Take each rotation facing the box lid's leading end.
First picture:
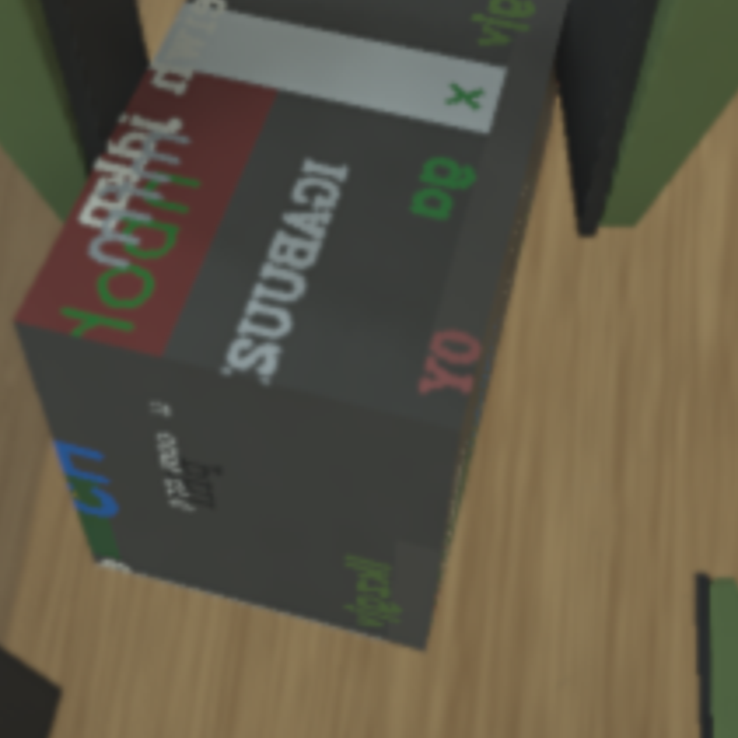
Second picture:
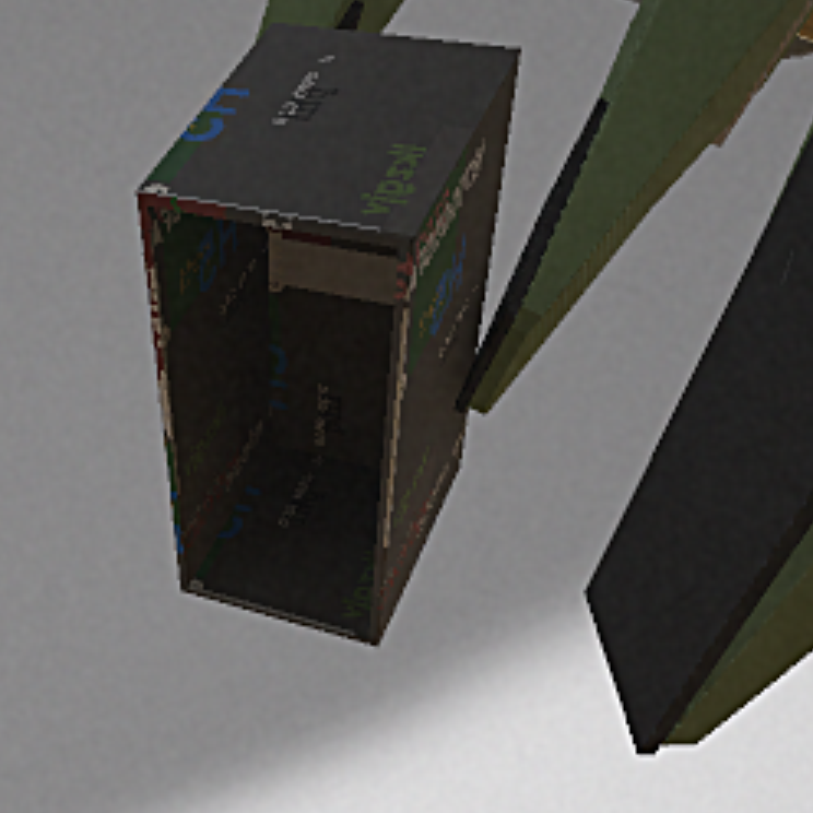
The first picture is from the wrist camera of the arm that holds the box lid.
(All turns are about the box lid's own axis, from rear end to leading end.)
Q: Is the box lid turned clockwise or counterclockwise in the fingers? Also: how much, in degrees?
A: Counterclockwise, 16°
